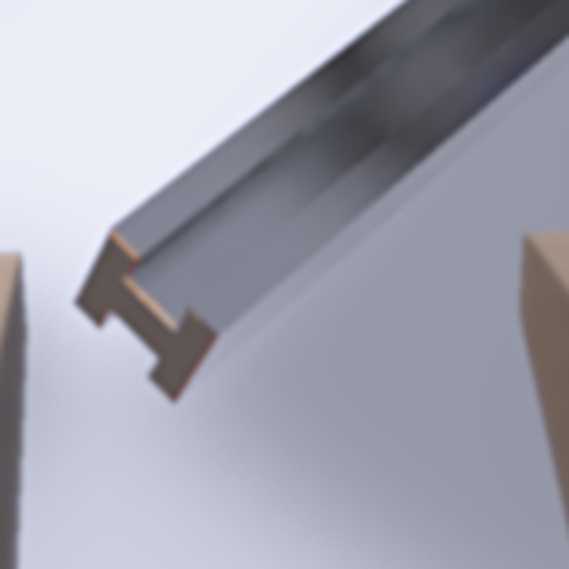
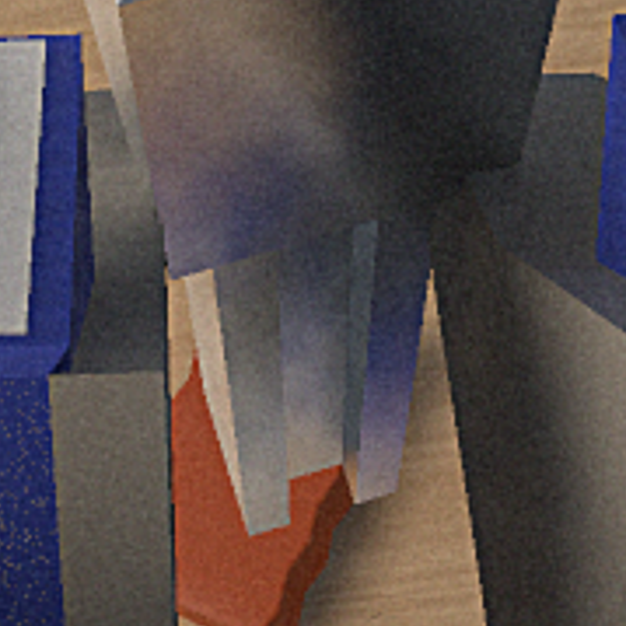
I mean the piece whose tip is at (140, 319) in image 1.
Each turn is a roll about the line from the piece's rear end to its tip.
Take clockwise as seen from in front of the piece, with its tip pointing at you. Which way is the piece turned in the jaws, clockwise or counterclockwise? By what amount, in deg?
14.4° clockwise

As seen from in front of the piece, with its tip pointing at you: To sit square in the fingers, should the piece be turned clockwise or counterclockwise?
Counterclockwise

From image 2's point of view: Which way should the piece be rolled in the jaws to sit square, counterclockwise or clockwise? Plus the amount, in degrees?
14.4° clockwise

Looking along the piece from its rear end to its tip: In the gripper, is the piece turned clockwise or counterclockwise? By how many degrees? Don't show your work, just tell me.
14.4° counterclockwise
